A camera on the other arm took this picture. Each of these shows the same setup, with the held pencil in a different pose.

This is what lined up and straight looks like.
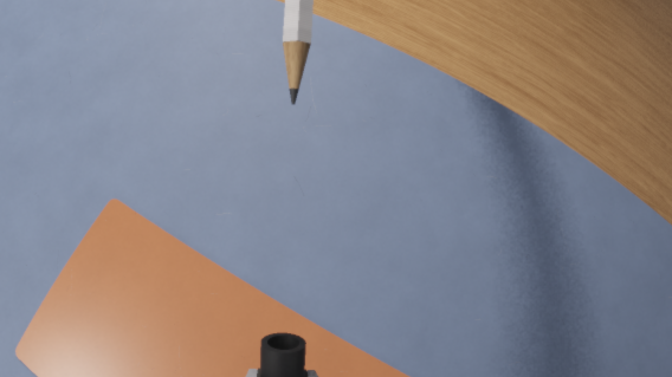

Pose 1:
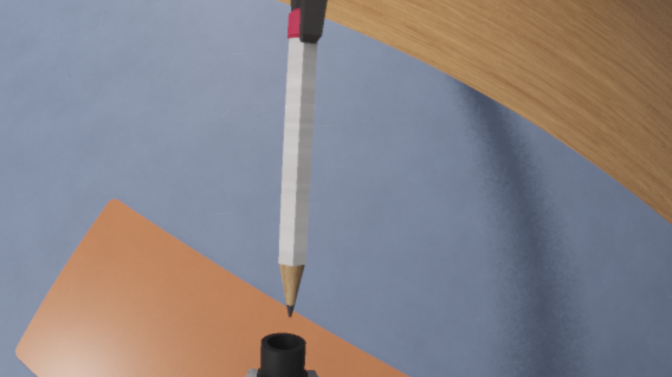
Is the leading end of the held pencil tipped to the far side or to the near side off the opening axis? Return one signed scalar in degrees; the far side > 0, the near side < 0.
0
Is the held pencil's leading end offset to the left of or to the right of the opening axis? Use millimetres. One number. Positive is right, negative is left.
2
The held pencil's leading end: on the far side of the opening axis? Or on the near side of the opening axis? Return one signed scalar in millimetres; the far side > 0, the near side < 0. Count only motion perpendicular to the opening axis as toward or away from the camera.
0
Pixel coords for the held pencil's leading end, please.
(290, 316)
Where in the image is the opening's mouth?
(283, 342)
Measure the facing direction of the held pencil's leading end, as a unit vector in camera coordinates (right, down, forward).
[-0.05, 0.98, 0.20]

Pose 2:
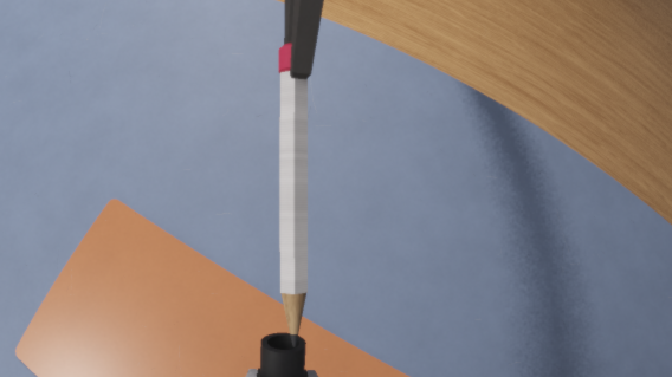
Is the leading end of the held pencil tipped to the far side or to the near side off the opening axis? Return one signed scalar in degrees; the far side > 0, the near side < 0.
-7
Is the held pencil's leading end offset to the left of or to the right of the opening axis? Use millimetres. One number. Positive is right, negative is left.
3
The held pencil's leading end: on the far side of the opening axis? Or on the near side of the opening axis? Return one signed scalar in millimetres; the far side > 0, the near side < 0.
-3
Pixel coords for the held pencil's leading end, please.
(294, 346)
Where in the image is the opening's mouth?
(283, 342)
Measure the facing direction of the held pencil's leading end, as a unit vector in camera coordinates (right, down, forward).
[0.00, 1.00, 0.08]

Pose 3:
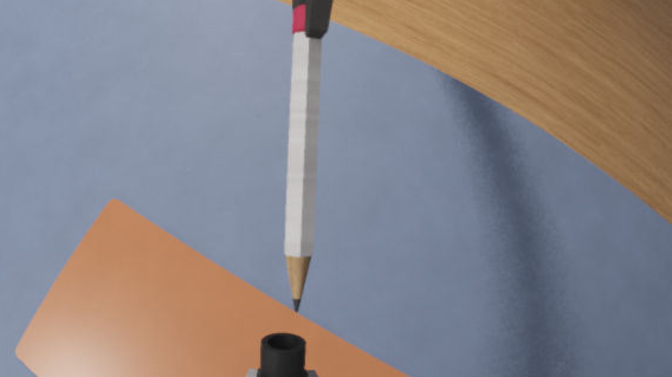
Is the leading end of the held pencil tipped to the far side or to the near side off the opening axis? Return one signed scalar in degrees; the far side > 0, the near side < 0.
-4
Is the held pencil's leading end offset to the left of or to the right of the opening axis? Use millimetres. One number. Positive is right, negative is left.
4
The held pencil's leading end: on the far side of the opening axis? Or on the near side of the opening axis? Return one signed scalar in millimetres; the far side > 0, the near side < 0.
-2
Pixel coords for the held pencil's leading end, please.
(296, 311)
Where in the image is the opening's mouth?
(283, 342)
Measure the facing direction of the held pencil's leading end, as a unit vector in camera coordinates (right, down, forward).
[-0.04, 0.99, 0.14]

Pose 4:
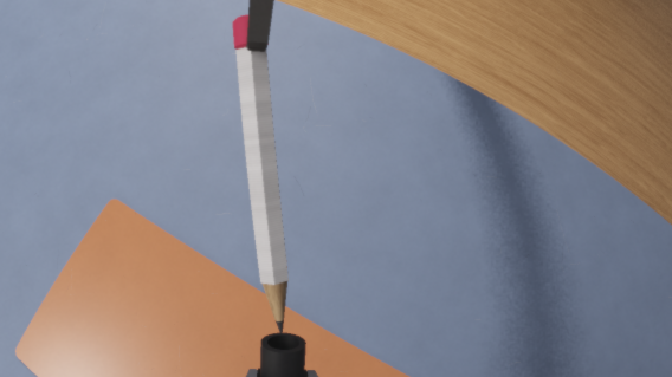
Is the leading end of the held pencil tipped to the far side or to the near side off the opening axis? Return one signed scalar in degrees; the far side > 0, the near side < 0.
4
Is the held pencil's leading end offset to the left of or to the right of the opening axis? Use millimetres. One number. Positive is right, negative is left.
-1
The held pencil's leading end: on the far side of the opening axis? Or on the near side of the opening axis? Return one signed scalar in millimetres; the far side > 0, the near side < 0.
-2
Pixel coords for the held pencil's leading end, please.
(281, 332)
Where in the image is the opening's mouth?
(283, 342)
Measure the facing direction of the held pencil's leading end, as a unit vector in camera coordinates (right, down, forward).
[0.08, 0.96, 0.27]

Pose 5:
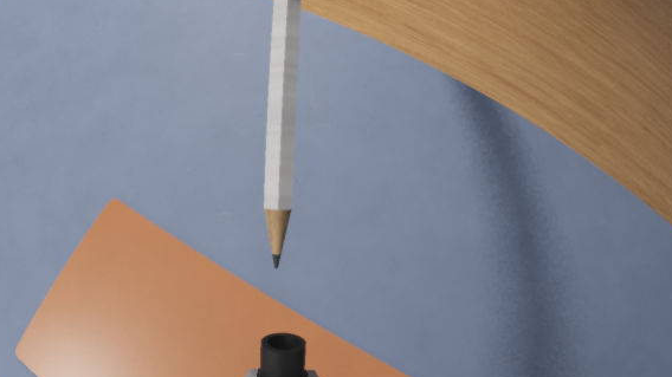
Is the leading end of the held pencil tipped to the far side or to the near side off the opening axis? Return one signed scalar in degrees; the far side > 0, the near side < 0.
-3
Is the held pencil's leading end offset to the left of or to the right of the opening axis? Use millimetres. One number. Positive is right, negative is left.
-3
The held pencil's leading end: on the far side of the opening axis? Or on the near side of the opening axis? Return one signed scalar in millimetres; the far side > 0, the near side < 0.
-1
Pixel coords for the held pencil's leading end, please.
(276, 268)
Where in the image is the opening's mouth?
(283, 342)
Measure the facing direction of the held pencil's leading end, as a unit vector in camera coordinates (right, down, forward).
[-0.04, 0.99, 0.15]
